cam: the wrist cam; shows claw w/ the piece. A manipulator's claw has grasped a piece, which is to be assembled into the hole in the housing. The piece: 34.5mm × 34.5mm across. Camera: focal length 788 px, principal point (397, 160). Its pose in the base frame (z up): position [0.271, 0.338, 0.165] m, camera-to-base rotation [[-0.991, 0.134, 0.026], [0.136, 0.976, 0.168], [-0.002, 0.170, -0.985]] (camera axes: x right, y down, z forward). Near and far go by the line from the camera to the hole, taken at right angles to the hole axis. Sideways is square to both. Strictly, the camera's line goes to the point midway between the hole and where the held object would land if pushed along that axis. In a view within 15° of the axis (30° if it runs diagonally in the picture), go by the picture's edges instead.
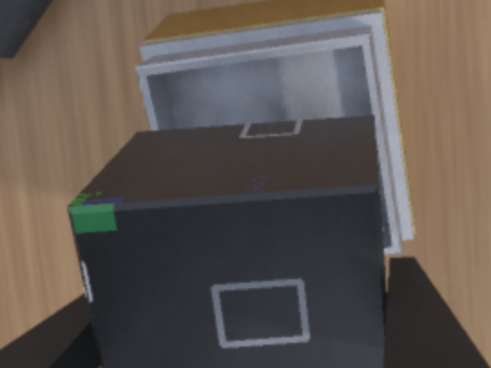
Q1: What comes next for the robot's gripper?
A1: Swing the piece's back end 2° left, pivoting on its leading end. Twist it 4° counterclockwise, as seen from its back end. Move the piece 3.5 mm left and 4.4 mm closer to the camera. Then guide it straight in.
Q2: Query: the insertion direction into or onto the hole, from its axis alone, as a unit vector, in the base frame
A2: [0.00, -0.12, -0.99]
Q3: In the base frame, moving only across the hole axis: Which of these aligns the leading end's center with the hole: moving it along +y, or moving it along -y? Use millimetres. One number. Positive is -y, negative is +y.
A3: 5.5
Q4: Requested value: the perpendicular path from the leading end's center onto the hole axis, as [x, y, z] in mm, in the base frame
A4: [0.7, -5.5, 0.7]
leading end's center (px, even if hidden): (270, 230)
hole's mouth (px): (273, 164)
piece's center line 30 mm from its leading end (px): (242, 333)
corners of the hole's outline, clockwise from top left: (145, 75), (362, 45), (392, 247), (192, 273)
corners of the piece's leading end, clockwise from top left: (143, 134), (370, 118), (384, 317), (177, 332)
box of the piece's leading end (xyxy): [143, 118, 384, 332]
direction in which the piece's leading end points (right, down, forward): [-0.04, -0.32, 0.95]
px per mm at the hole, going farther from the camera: 5.5
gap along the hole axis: 16.6 mm
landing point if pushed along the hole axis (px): (283, 194)
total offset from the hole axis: 5.6 mm
